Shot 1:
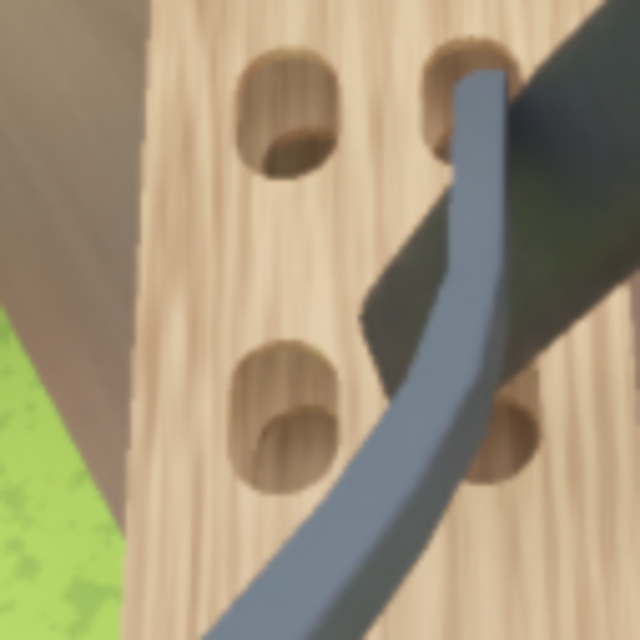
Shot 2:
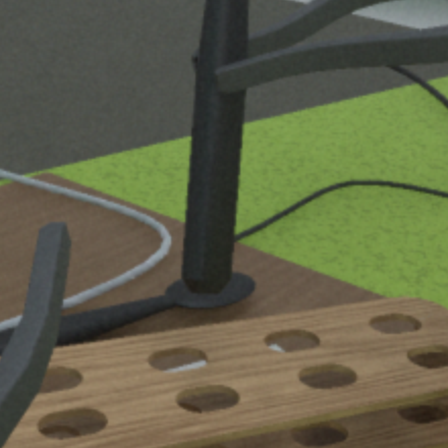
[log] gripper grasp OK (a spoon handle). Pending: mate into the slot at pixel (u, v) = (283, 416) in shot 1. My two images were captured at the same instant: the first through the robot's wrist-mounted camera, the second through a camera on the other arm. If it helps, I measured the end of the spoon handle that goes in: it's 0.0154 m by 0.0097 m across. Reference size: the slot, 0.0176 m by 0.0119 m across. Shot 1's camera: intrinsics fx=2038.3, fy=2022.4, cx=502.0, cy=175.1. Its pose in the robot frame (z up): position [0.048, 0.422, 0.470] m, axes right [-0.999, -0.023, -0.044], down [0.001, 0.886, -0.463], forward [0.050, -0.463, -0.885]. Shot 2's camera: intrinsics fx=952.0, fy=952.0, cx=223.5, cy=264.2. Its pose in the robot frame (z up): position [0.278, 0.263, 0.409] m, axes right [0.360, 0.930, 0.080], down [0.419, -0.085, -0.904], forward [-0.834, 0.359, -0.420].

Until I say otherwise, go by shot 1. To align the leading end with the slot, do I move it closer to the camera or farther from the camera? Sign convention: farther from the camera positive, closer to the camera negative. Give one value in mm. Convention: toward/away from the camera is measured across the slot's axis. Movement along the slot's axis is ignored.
8.1

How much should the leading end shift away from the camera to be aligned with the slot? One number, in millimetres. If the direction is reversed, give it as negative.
8.1

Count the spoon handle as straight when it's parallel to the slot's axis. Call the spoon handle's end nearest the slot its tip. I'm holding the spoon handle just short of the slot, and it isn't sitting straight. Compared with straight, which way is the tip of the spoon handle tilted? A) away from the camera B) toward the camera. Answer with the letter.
A

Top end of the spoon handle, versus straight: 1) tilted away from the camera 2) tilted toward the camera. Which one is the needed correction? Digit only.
1

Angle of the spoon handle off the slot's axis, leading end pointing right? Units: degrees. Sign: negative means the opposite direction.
-15

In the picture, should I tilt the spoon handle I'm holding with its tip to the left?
No

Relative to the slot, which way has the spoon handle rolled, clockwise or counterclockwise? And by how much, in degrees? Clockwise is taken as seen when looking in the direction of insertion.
counterclockwise, 21°

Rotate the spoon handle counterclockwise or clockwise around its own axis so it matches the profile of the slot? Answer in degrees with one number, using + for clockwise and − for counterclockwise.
21

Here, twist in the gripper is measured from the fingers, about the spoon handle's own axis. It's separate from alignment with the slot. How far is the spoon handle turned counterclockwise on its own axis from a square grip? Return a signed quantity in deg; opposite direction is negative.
21
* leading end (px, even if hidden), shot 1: [411, 360]
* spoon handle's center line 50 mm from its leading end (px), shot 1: [571, 189]
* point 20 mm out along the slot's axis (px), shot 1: [254, 342]
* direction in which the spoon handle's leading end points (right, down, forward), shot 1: [-0.27, 0.33, 0.91]
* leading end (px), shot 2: [205, 292]
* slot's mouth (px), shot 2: [207, 398]
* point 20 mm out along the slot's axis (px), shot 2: [213, 332]
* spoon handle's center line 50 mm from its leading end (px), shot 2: [219, 105]
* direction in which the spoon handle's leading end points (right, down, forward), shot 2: [-0.08, 0.99, 0.09]
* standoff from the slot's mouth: 23.3 mm
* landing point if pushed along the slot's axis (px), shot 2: [199, 366]
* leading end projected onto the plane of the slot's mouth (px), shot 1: [430, 445]

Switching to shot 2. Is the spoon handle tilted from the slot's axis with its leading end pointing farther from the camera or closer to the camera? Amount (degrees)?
closer, 20°

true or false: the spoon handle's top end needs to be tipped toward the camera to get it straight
true
